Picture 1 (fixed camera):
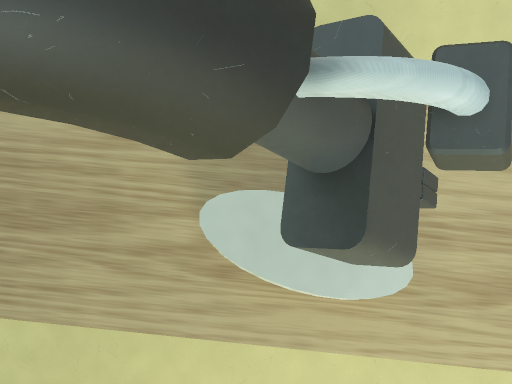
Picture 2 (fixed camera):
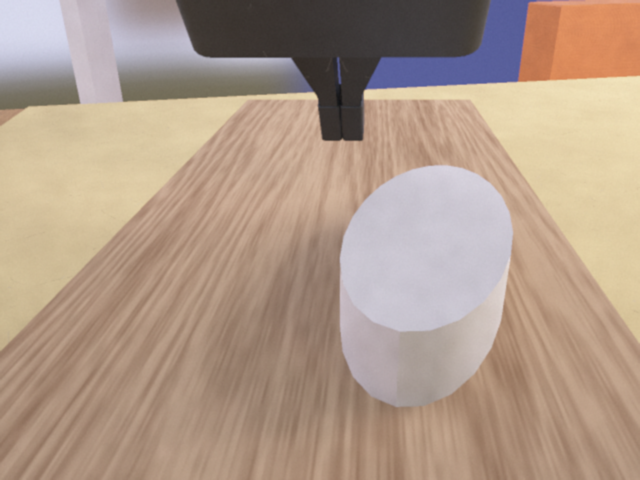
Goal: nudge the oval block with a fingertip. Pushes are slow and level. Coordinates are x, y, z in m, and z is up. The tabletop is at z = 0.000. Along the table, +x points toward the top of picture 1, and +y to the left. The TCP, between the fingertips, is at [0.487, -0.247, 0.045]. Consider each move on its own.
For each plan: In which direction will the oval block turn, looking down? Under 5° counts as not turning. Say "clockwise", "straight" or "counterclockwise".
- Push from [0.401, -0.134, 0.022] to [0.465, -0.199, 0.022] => counterclockwise
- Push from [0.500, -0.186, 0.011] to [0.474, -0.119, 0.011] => counterclockwise
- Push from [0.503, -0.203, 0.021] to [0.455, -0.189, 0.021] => clockwise
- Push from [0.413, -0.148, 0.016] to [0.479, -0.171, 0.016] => clockwise
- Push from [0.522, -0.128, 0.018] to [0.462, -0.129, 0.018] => counterclockwise
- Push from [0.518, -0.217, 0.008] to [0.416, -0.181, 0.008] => clockwise
